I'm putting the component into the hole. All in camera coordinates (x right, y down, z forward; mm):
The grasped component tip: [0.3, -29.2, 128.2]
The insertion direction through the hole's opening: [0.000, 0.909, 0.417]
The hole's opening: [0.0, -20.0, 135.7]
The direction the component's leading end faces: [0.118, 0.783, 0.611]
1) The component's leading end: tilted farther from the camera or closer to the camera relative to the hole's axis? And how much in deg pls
13° farther
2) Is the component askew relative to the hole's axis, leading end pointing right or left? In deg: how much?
7° right
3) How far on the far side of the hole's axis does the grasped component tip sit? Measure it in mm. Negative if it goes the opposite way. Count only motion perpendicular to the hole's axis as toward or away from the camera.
-3.0
